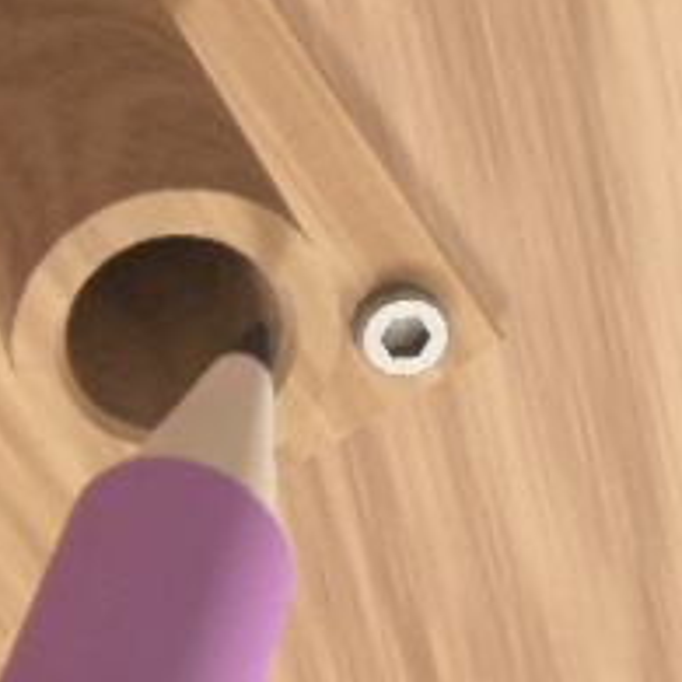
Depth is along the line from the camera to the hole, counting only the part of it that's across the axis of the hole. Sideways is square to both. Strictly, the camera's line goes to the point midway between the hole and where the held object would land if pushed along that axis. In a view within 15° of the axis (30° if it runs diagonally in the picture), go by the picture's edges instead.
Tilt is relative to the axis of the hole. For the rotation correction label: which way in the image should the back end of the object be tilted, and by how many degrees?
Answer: Right, 21.9°

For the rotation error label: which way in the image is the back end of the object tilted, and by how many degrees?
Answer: Left, 21.9°

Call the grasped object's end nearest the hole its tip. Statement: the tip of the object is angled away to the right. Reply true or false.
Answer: true

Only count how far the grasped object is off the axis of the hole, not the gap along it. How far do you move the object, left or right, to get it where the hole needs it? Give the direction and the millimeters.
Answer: 4.0 mm left

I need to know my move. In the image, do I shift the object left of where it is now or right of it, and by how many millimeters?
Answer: Left of it, 4.0 mm

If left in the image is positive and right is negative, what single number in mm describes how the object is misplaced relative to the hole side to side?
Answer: -4.0 mm
